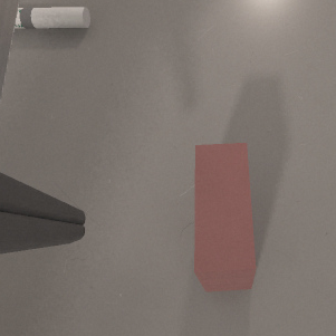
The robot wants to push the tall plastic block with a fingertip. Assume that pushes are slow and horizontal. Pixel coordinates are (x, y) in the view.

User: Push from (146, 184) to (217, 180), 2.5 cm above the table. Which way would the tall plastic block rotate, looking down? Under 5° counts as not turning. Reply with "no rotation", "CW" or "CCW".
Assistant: CW
